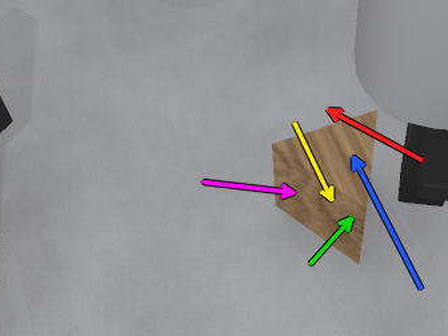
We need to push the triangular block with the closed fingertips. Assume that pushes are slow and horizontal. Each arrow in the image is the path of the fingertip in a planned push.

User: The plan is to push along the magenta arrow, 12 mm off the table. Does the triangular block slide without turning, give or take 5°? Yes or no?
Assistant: Yes

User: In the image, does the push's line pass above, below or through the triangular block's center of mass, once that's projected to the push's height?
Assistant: Through it

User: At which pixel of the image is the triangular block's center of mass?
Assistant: (336, 185)

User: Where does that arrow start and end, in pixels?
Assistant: From (203, 182) to (293, 192)
